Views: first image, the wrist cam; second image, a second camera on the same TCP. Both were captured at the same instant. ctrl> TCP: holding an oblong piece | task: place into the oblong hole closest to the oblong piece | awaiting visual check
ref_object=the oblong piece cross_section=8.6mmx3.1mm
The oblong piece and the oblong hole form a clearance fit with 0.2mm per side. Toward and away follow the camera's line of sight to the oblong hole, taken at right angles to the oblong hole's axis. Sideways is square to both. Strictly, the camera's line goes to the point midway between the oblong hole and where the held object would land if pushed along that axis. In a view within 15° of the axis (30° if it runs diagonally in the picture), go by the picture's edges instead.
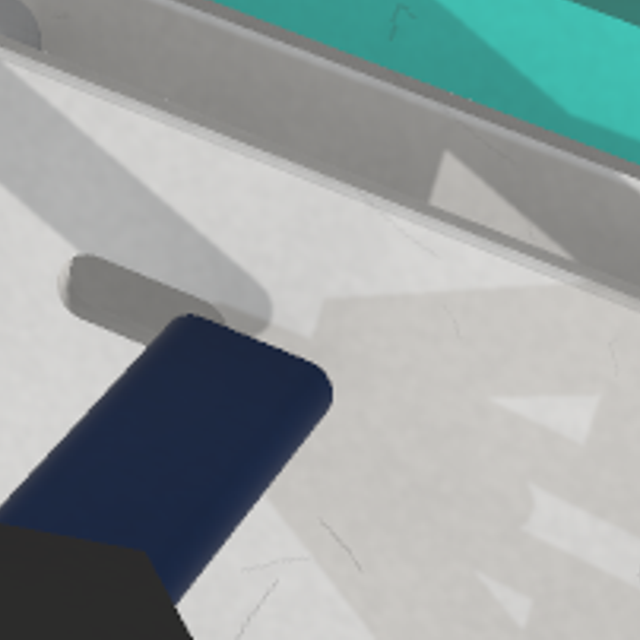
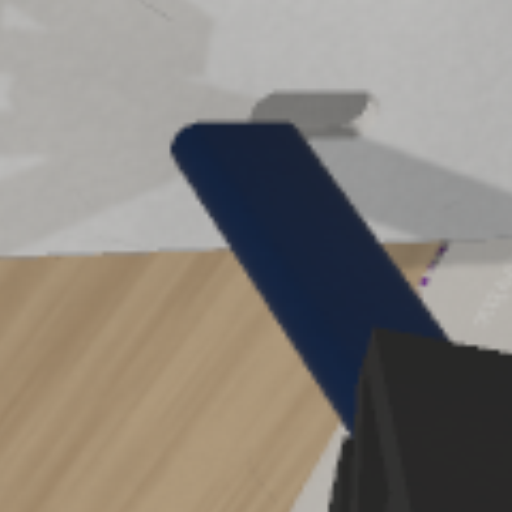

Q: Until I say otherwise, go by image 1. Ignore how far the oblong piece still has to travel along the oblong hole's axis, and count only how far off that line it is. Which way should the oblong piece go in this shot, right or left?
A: It should go left.
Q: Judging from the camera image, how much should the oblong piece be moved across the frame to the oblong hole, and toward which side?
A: 5.5 mm toward the left
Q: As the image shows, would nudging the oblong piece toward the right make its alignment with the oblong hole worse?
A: Yes
